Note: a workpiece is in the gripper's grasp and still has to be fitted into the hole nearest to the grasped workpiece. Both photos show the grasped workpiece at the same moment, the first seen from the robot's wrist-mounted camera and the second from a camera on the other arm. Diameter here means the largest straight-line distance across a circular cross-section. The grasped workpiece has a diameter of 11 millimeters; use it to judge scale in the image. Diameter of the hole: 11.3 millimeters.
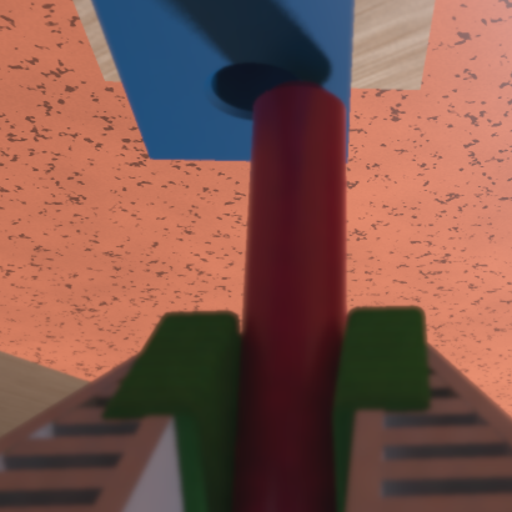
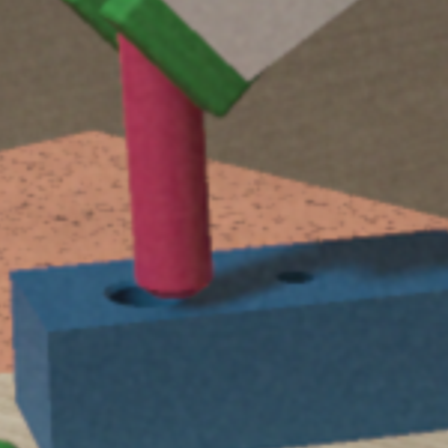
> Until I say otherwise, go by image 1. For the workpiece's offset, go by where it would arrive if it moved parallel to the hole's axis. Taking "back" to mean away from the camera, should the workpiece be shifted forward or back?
back
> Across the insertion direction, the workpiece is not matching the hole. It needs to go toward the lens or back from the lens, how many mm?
Back from the lens, 3 mm.
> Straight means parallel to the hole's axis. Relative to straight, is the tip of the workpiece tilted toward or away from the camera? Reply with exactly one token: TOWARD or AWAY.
TOWARD
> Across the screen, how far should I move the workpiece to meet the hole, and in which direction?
5 mm to the left
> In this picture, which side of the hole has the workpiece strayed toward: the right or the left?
It has strayed toward the right.
